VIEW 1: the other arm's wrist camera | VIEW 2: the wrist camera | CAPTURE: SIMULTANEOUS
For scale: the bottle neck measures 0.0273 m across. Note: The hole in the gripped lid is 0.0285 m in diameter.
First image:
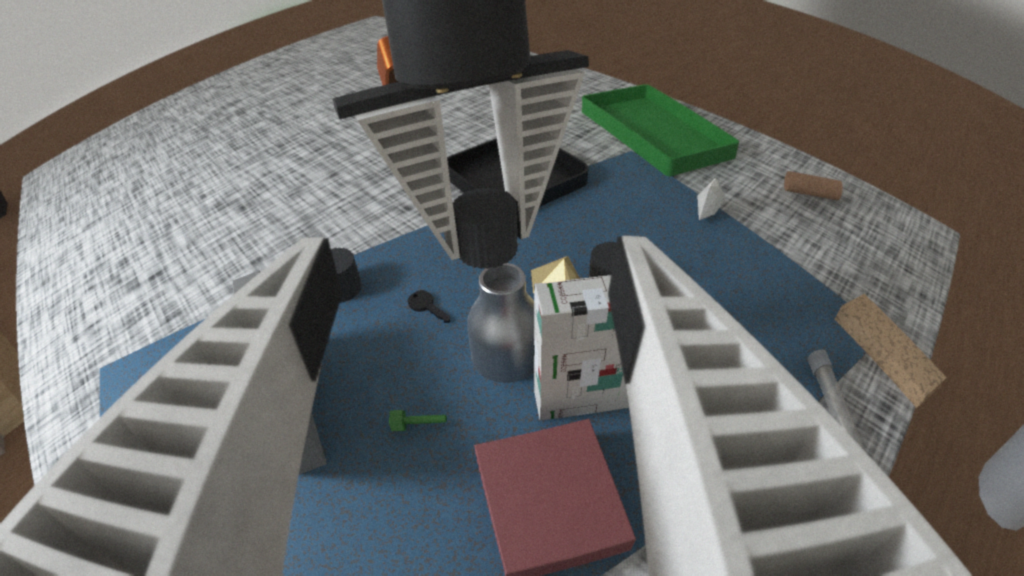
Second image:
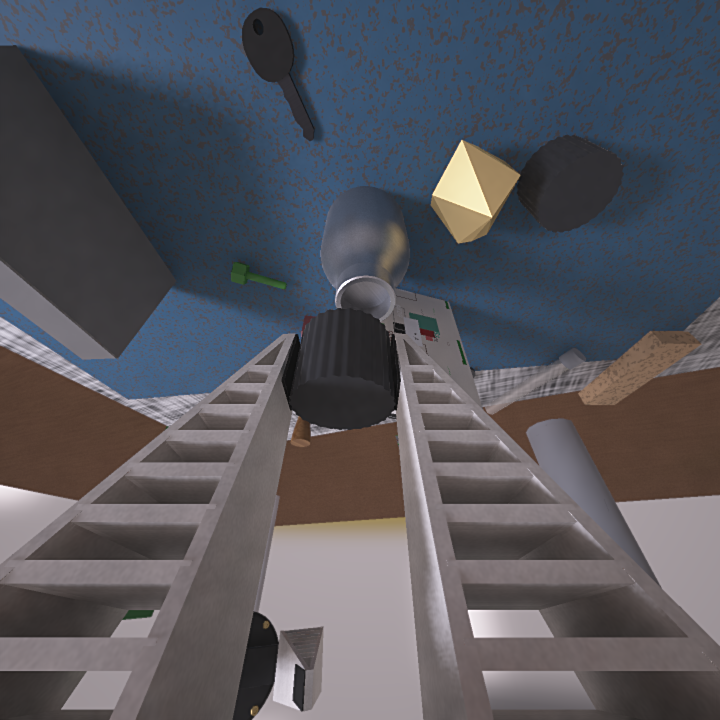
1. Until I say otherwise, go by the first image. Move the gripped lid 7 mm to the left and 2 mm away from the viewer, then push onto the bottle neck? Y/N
No. That move goes the wrong way. Shift the gripped lid 7 mm to the right and 2 mm away from the viewer. Then push it straight on.

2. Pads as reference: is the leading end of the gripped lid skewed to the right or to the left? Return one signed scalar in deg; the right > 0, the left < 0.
0.0
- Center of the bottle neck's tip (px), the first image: [502, 277]
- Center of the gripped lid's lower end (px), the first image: [487, 248]
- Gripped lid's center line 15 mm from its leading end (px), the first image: [485, 226]
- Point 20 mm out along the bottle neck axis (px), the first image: [500, 251]
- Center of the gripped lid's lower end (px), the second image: [346, 342]
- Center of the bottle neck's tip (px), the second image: [365, 303]
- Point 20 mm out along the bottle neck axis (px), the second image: [365, 335]
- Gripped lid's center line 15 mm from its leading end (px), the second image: [344, 373]
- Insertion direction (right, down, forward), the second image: [0.00, -0.77, 0.64]
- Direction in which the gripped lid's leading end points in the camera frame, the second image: [0.00, -0.77, 0.64]
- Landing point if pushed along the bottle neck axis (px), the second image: [348, 302]
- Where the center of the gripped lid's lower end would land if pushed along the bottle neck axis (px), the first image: [489, 281]
